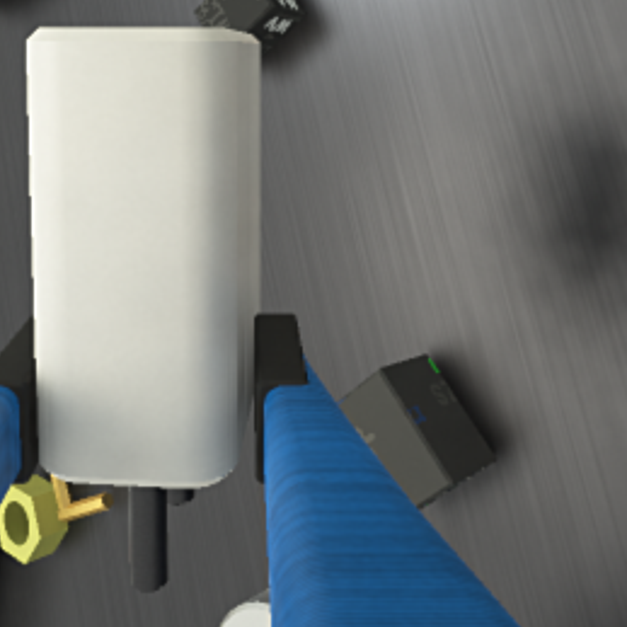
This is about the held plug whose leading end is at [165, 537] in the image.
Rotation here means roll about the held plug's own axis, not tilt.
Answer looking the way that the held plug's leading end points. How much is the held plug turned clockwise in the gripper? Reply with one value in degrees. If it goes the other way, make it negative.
6
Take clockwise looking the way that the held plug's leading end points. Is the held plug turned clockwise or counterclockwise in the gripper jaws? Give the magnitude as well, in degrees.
6° clockwise
